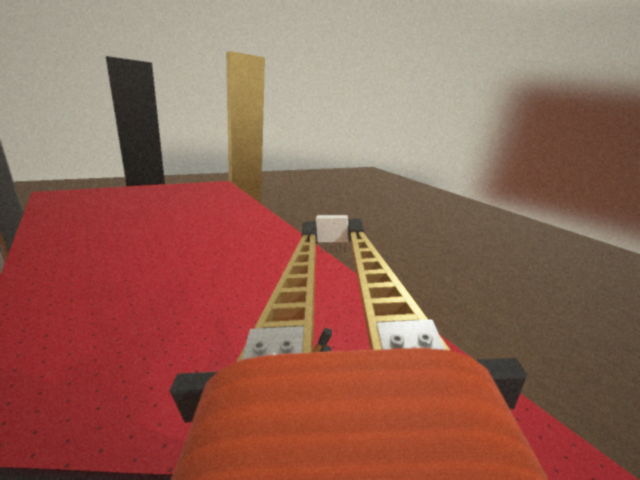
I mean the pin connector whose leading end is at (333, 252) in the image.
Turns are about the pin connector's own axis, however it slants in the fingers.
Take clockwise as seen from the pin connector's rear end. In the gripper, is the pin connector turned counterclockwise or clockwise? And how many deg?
8.9 degrees clockwise
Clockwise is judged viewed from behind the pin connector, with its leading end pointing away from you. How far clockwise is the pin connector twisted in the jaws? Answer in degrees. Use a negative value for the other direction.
8.9
